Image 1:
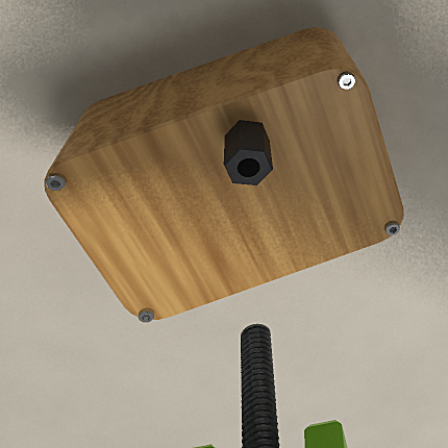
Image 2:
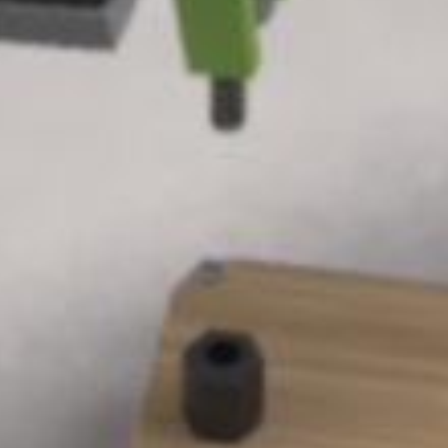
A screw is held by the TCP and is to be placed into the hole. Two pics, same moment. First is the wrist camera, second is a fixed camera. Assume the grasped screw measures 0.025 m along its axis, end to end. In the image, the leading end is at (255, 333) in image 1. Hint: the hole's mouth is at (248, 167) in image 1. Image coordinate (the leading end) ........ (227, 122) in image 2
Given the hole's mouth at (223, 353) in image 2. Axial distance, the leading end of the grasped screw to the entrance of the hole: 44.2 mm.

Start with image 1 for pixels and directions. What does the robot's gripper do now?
It's lined up and straight, so guide it straight in.
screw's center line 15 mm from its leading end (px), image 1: (260, 441)
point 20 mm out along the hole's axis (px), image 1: (251, 225)
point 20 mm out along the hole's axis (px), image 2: (225, 252)
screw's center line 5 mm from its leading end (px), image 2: (228, 94)
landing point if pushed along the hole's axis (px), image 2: (223, 353)
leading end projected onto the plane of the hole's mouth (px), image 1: (248, 167)
